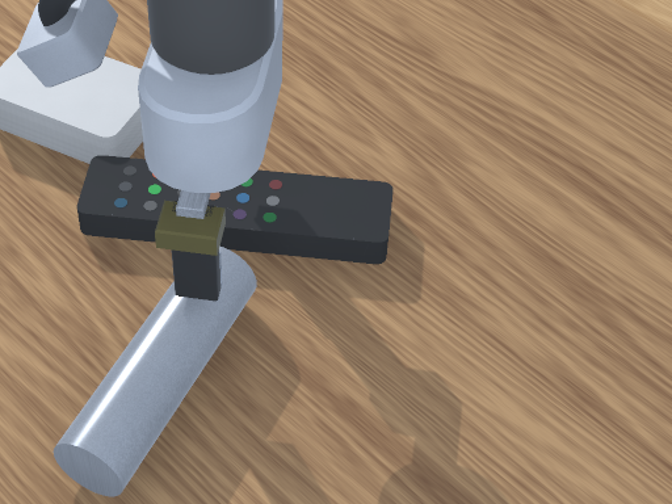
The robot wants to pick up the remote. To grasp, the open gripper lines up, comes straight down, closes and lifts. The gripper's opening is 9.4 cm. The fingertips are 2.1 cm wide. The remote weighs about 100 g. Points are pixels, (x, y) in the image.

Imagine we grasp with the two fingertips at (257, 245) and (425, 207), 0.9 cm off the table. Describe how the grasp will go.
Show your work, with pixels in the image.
Way in: a finger hits the remote at (255, 231).
Answer: A finger hits the remote on the way in.
